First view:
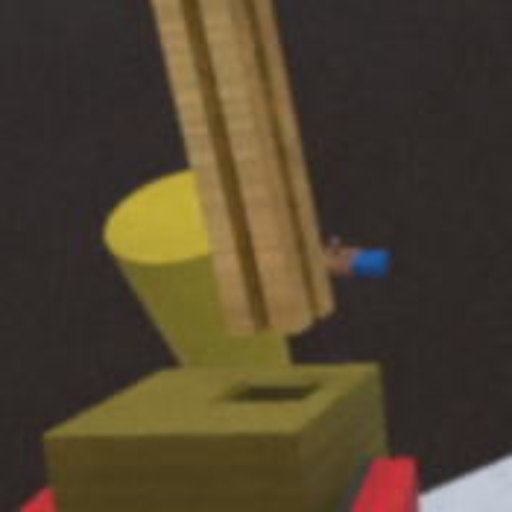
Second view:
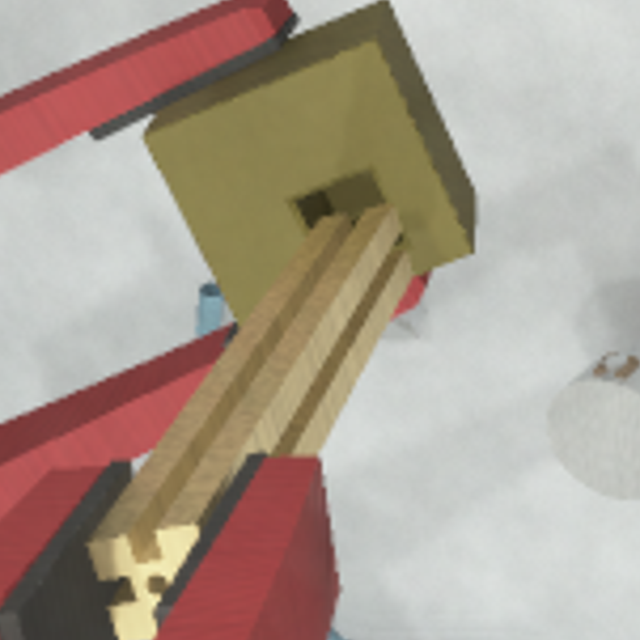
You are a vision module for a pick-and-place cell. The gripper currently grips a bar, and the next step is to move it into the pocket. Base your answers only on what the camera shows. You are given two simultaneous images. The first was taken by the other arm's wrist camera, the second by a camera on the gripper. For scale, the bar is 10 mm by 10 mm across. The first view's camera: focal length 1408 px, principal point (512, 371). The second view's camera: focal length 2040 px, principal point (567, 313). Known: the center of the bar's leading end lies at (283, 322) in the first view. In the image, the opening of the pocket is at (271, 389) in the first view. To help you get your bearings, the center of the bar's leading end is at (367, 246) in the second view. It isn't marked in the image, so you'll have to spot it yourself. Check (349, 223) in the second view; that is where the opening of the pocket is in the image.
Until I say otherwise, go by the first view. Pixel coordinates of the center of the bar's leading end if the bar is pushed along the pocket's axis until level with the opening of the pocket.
(289, 384)
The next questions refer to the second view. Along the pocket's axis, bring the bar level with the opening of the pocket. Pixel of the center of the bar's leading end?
(371, 225)
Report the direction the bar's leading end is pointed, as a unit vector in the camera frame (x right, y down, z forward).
[0.10, -0.34, 0.94]
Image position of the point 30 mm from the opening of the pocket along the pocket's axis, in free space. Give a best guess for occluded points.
(329, 304)
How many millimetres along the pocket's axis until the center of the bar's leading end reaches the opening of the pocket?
8 mm
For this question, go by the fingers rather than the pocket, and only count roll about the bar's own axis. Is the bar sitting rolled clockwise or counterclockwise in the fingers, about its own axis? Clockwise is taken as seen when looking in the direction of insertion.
counterclockwise
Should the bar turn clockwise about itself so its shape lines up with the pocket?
no
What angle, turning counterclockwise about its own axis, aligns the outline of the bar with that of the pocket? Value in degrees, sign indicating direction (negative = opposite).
9
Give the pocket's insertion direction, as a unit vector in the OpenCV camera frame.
[-0.02, -0.37, 0.93]
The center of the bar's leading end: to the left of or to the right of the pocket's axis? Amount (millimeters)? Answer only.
right, 3 mm
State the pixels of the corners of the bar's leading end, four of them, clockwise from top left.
(320, 217), (394, 203), (413, 275), (340, 289)
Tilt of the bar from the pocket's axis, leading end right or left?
right
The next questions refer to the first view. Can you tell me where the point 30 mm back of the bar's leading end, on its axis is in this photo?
(232, 91)
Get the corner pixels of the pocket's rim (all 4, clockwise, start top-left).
(215, 401), (247, 380), (326, 378), (298, 399)
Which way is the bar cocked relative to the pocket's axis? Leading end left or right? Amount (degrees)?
right, 6°
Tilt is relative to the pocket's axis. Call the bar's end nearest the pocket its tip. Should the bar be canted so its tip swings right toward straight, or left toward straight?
Left
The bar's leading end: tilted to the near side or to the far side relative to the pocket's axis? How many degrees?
far side, 4°
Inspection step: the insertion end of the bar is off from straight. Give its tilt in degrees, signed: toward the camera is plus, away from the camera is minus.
-4°
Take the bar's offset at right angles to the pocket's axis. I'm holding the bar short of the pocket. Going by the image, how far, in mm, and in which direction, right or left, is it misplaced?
2 mm, right
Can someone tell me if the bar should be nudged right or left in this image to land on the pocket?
It should be nudged left.
